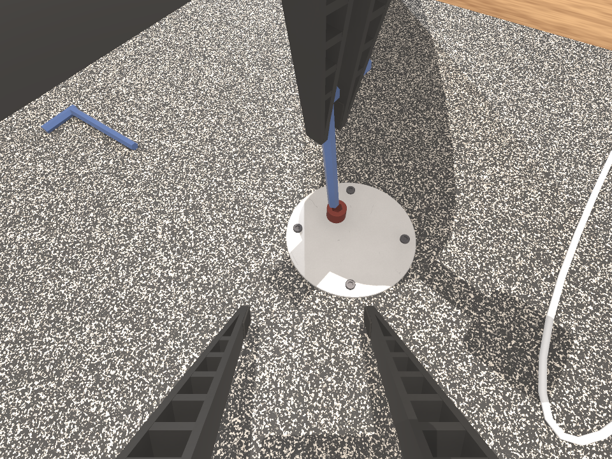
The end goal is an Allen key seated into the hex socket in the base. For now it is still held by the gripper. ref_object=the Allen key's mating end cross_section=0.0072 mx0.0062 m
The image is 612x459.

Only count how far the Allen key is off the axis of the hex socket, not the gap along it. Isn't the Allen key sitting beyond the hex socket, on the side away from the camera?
No
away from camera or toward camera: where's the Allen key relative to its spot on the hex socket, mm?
toward camera, 2 mm
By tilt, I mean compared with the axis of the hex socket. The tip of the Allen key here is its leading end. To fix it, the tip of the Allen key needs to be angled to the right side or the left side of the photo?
It needs to be angled to the left side.
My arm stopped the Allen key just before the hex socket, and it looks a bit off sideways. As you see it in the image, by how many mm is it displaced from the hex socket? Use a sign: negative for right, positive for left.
+2 mm
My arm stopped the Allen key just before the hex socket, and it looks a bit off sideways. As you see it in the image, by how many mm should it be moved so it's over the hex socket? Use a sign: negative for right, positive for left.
-2 mm
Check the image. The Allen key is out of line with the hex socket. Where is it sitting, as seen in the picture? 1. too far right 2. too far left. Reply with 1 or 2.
2
